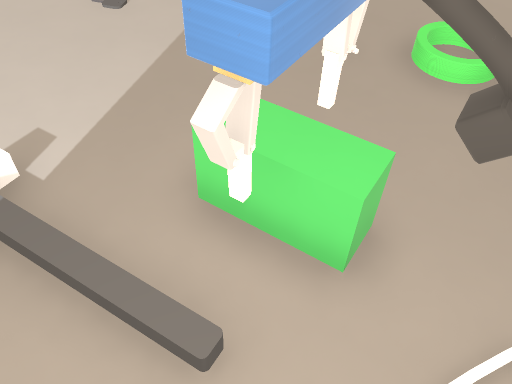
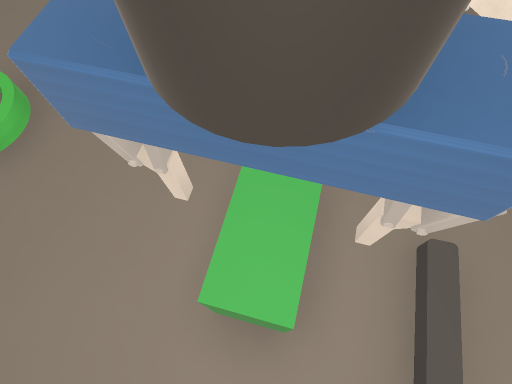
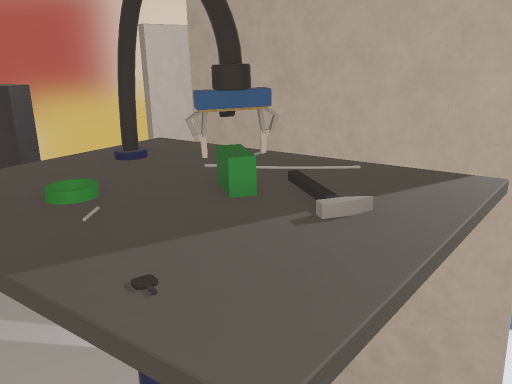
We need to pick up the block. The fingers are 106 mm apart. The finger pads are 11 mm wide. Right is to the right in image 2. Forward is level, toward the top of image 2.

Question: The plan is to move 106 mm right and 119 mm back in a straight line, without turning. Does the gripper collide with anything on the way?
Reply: Yes
